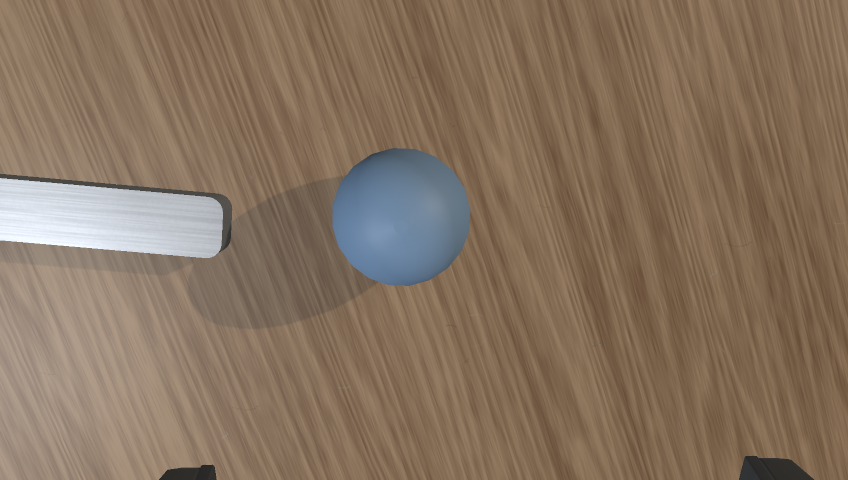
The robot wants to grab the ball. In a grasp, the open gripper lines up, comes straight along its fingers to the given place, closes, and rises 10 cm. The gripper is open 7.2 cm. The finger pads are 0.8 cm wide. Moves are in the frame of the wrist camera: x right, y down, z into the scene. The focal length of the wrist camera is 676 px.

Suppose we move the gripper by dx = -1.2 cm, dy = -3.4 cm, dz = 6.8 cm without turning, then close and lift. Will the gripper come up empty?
Yes
